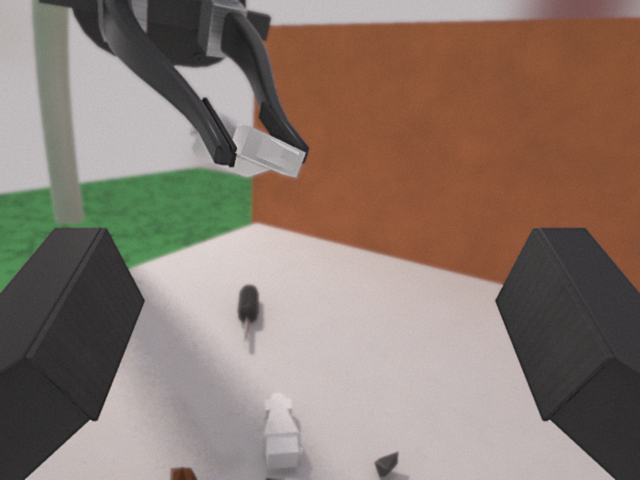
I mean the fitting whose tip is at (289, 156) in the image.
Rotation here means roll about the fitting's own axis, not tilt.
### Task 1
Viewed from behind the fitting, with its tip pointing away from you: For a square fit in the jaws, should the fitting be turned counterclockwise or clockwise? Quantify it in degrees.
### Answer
22 degrees clockwise
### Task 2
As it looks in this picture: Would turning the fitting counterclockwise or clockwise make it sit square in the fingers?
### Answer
Counterclockwise
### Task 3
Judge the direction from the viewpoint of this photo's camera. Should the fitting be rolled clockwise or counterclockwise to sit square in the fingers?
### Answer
Counterclockwise
